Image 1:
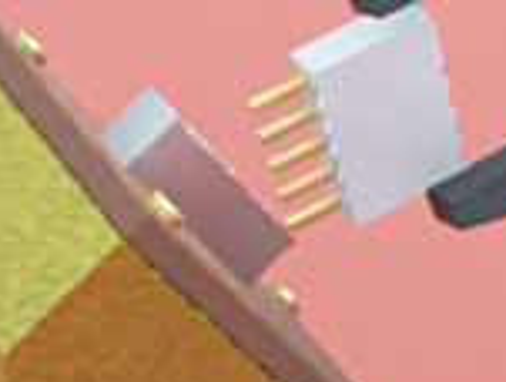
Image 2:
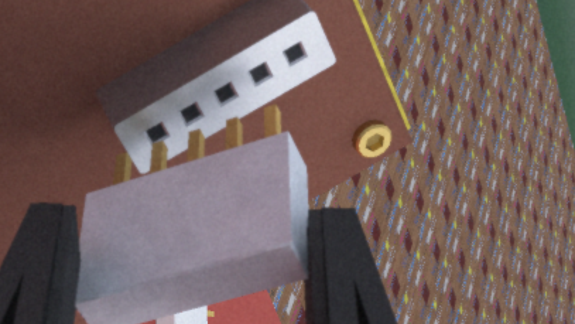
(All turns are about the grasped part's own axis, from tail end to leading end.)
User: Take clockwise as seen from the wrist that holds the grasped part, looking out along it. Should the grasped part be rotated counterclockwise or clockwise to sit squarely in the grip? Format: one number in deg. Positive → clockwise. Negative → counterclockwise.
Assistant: 23.3

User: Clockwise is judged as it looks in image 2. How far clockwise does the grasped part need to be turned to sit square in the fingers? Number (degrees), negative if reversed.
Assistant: 23.3

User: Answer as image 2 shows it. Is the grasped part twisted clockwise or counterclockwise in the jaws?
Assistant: Counterclockwise

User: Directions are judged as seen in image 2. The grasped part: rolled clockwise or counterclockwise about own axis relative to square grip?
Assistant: Counterclockwise
